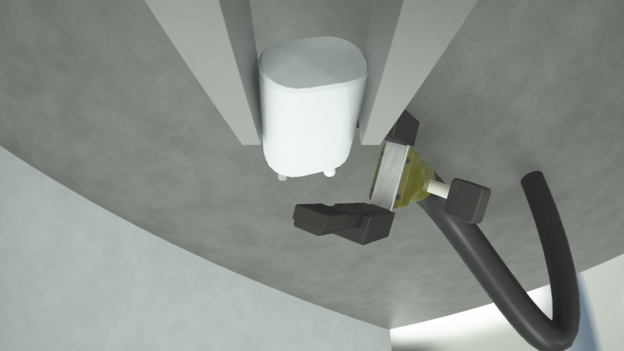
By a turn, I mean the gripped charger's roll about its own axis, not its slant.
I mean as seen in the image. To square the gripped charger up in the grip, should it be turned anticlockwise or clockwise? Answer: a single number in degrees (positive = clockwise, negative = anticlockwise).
18
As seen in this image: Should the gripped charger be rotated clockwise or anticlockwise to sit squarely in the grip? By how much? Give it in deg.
Clockwise, 18°
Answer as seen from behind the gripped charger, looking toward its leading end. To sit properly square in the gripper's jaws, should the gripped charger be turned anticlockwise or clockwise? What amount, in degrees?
Clockwise, 18°
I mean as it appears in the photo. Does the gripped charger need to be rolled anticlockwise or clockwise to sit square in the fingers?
Clockwise
